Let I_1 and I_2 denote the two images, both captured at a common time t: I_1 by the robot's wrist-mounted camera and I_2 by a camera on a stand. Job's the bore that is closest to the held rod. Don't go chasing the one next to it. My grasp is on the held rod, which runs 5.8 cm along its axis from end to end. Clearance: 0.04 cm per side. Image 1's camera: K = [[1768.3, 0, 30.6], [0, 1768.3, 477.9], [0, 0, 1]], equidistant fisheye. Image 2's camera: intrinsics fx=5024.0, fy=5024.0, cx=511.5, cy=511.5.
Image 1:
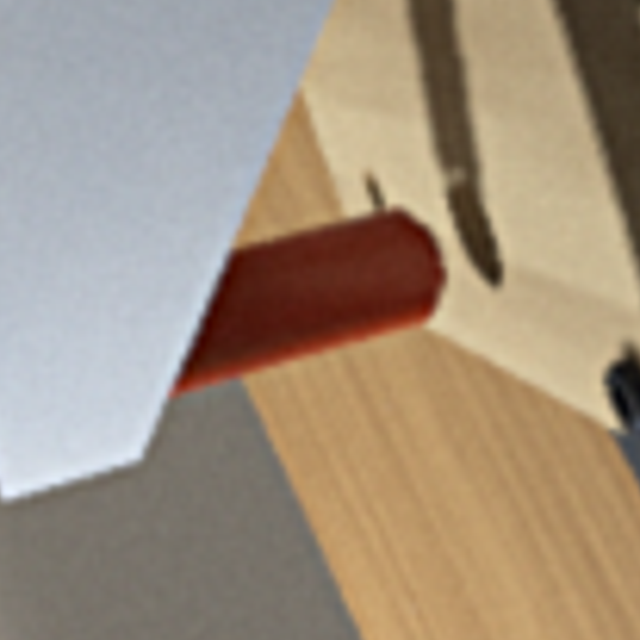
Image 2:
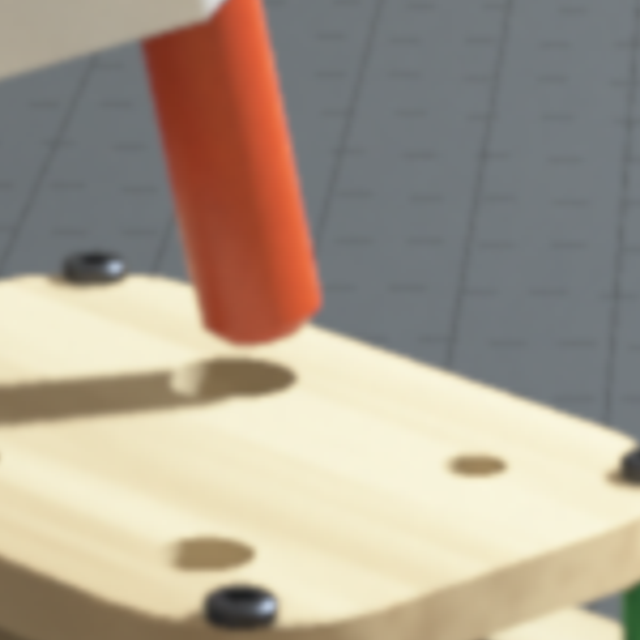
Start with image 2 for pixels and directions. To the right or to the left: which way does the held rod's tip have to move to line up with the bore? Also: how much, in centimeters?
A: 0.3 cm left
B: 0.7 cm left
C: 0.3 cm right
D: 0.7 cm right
A
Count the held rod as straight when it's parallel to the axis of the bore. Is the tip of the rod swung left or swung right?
It's swung right.
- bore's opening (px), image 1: (472, 226)
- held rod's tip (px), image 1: (427, 259)
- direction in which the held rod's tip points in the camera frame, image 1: [0.95, -0.28, 0.17]
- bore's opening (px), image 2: (232, 377)
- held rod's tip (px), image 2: (264, 333)
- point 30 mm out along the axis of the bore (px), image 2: (231, 51)
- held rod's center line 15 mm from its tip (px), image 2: (231, 172)
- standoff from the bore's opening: 0.4 cm
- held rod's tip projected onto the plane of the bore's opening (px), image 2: (264, 379)
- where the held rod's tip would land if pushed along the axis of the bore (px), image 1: (470, 242)
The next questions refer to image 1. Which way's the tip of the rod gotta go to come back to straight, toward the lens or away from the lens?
Toward
